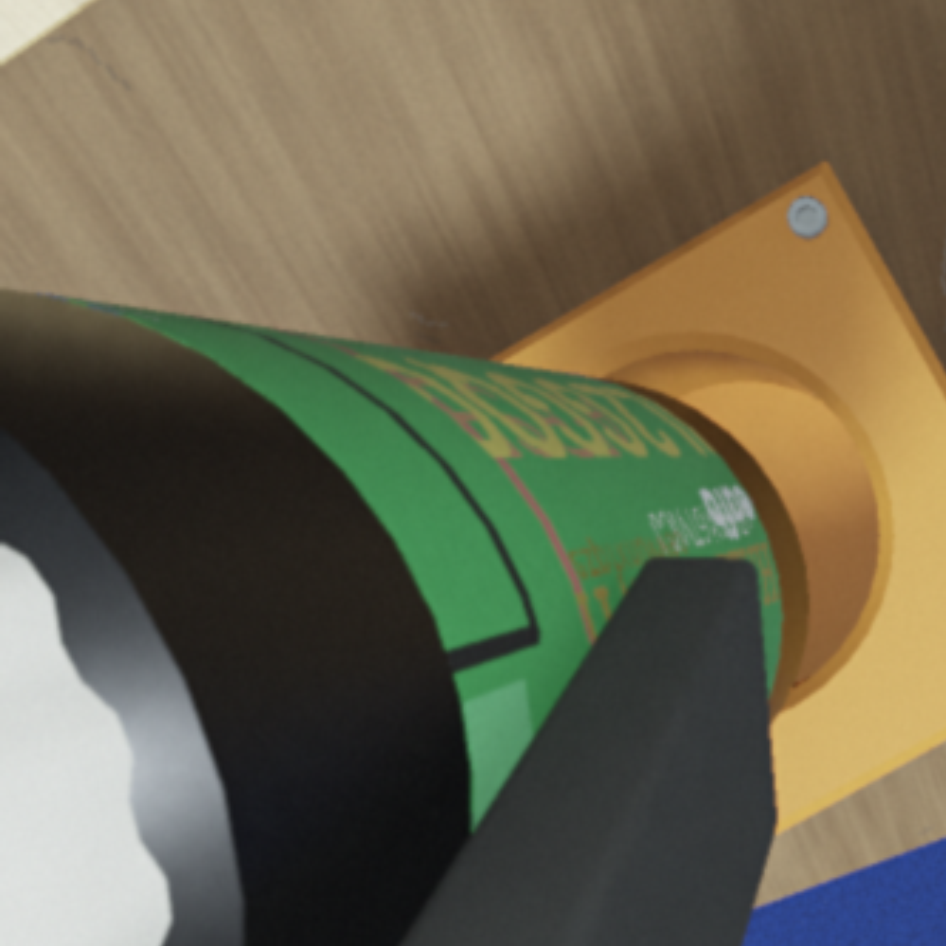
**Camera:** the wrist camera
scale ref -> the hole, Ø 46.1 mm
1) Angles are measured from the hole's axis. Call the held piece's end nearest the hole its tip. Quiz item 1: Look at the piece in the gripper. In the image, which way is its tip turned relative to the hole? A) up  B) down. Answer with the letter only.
A
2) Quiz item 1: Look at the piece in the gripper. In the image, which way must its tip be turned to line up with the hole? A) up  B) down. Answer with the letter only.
B
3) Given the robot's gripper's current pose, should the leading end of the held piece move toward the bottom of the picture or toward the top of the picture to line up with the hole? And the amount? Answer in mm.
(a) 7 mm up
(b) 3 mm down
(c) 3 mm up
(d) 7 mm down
a
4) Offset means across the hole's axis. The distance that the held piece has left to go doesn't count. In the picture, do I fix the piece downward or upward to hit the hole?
Fix it upward in the picture.
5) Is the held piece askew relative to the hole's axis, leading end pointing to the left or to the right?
Right
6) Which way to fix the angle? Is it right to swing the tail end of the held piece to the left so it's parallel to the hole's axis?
No
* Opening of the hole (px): (695, 533)
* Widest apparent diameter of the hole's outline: 370 px
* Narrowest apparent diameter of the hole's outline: 359 px
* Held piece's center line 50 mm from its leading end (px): (331, 676)
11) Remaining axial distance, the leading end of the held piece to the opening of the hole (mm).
Hard to tell when looking along the axis: roughly 17 to 35 mm. A look from the side would settle it.
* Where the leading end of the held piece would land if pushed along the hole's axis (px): (672, 589)
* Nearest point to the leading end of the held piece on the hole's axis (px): (631, 529)
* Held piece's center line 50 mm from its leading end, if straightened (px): (370, 620)
